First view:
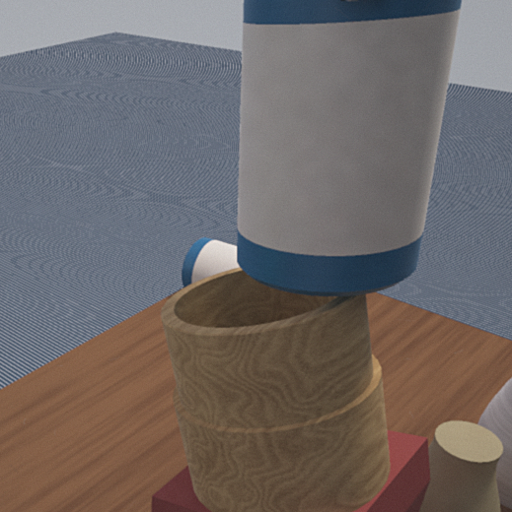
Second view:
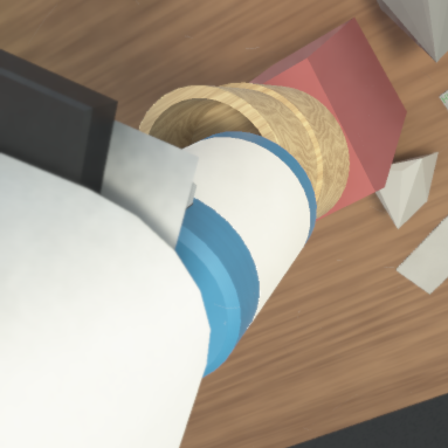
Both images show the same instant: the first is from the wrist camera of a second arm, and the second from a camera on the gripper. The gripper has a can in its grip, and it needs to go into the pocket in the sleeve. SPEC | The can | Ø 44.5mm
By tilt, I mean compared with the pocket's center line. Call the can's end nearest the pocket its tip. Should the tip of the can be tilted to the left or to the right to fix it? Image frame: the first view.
The tip should be tilted to the right.
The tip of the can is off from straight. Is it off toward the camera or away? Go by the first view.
away
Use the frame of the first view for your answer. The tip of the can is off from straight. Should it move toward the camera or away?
toward
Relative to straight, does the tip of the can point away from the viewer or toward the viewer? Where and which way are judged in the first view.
away
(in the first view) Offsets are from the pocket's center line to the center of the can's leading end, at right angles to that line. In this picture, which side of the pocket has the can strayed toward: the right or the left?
It has strayed toward the right.
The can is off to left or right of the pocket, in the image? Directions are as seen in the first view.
Right
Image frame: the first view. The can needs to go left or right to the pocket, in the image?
Left
